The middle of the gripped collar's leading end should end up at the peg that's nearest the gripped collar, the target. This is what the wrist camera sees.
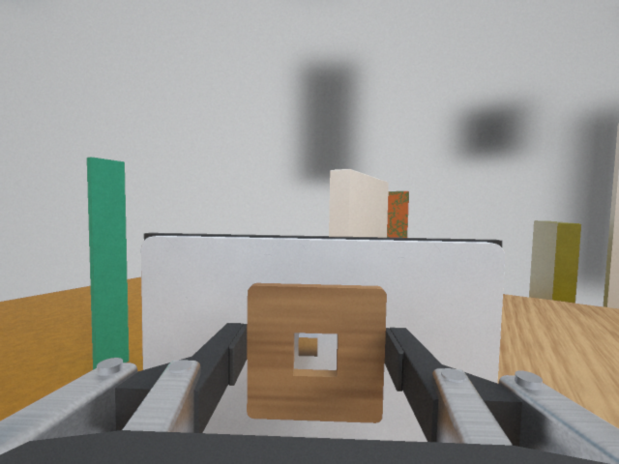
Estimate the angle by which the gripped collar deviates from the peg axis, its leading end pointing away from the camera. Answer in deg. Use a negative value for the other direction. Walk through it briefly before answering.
Leading end at [315, 349]
10 mm back along its center line: [315, 364]
If it were straight, that would be at [315, 364]
The difference has a component of 0.0 px toward the camera
At about 3.31 px/mm, that's 0.0 / 3.31 = 0.0 mm
Its tail end leans asin(0.0 / 10) = 0° that way
So: 0
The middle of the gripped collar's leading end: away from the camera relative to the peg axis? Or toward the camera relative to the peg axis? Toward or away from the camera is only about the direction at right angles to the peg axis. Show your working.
Leading end at [315, 349], peg at [308, 346]
Gap along the axis ≈ 6.1 mm
Pushed straight on, it lands at [315, 341]
Its miss has a component of 6.4 px toward the camera
Scale that way ≈ 2.81 px/mm
Offset = 6.4 / 2.81 = 2.3 mm
So: Toward
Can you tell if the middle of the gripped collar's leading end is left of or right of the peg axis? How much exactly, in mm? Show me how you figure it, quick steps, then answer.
Leading end at [315, 349], peg at [308, 346]
Gap along the axis ≈ 6.1 mm
Pushed straight on, it lands at [315, 341]
Its miss has a component of 7.4 px right
Scale that way ≈ 2.89 px/mm
Offset = 7.4 / 2.89 = 2.6 mm
So: Right, 2.6 mm
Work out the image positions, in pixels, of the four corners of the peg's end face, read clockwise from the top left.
[298, 337], [317, 337], [317, 356], [298, 355]
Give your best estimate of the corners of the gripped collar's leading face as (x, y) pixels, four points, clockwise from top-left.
[250, 282], [384, 285], [379, 414], [249, 409]
